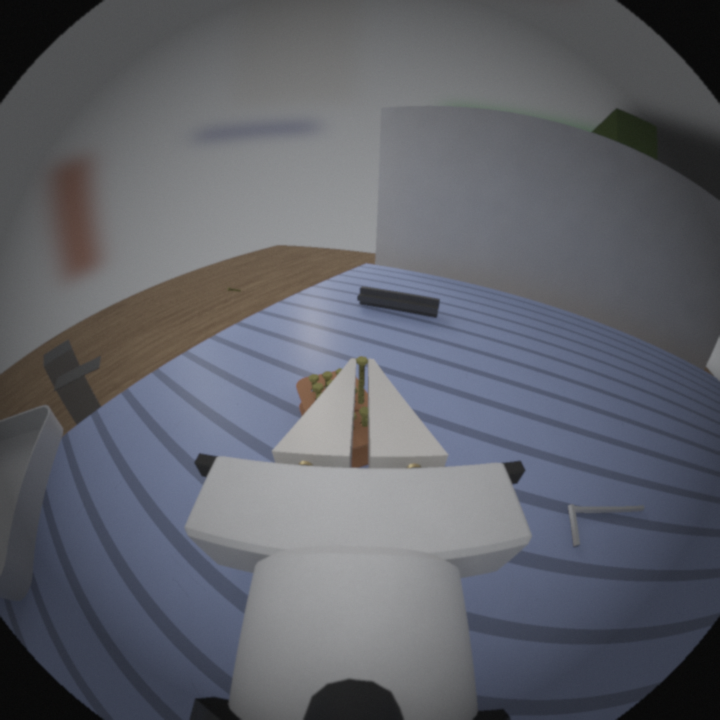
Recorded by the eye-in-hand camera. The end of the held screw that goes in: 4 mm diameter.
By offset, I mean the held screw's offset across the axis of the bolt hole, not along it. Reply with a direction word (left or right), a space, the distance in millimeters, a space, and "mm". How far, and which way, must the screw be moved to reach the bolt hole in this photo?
left 1.7 mm
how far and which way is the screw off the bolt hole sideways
1.7 mm right
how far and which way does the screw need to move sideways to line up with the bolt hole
1.7 mm left
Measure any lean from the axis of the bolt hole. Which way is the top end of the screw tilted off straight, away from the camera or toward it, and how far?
Away from the camera, 4 degrees
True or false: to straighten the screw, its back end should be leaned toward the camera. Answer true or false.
true
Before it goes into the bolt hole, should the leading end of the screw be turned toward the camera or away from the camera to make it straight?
away
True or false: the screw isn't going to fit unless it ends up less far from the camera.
True
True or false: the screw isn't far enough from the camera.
False
